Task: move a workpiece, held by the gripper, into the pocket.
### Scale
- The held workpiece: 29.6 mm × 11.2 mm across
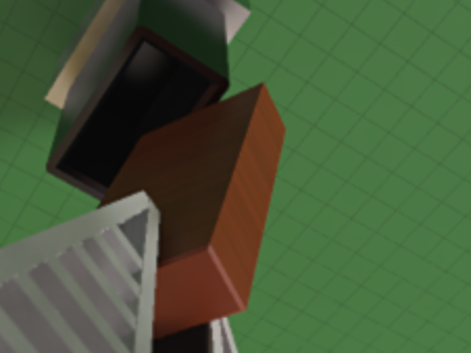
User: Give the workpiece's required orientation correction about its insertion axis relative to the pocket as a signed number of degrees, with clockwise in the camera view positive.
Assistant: -28°
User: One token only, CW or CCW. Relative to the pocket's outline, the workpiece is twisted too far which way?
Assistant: CW
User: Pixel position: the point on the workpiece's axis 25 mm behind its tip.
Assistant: [192, 178]
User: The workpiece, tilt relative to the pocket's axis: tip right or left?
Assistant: right
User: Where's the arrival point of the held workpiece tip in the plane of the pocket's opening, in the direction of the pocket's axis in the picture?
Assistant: [213, 125]
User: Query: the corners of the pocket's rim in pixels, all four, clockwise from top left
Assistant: [144, 44], [211, 86], [125, 201], [62, 166]
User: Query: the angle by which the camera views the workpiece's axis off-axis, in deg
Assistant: 23
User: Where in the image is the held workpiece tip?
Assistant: [213, 131]
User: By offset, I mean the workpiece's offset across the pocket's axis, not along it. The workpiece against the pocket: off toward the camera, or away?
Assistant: toward the camera
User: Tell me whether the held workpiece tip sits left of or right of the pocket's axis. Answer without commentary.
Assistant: right
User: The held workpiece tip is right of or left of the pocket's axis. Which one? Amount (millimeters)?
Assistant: 17.2 mm right
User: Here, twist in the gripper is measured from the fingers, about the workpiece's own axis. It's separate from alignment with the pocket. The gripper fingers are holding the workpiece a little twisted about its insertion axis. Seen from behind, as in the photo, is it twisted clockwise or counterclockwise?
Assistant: Clockwise
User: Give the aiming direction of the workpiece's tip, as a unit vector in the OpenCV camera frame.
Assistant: [0.18, -0.48, 0.86]
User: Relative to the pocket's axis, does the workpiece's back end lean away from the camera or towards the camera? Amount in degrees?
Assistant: 7° towards
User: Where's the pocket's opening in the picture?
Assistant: [134, 127]
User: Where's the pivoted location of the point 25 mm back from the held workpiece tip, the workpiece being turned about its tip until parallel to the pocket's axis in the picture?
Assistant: [214, 194]
